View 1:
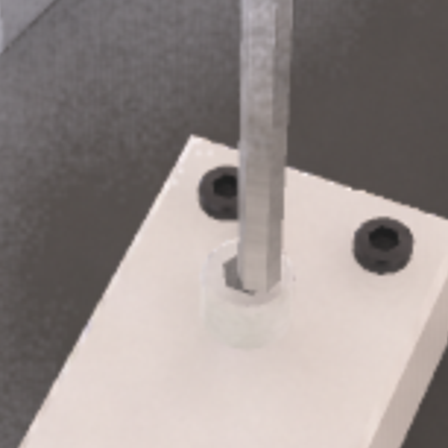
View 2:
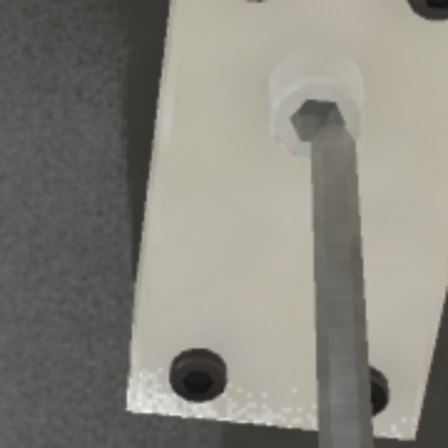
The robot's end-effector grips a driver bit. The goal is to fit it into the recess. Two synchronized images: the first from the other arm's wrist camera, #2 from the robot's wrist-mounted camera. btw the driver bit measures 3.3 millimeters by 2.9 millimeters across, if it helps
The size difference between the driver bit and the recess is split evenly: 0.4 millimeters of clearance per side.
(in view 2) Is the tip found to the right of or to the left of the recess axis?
Right
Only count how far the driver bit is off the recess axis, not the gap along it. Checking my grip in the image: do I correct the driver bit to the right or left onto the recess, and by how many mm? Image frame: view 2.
Left, 1 mm
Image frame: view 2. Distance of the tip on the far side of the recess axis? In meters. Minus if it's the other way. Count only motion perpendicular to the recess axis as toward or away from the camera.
+0.001
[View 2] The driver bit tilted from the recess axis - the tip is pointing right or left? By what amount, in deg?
1 deg right
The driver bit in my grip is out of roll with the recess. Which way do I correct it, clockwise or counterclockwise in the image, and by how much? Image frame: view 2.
Clockwise, by 10°.
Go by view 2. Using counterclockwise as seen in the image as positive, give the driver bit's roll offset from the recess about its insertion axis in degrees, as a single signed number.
10
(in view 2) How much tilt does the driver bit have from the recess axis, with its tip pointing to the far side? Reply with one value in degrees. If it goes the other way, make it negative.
+1
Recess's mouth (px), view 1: (248, 272)
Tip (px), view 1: (258, 278)
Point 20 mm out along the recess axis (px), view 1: (254, 88)
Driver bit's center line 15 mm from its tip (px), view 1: (263, 140)
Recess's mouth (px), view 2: (317, 121)
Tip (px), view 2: (333, 141)
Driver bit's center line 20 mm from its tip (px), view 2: (339, 298)
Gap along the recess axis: 0.001 m
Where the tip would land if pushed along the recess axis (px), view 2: (332, 133)
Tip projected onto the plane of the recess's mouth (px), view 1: (258, 286)
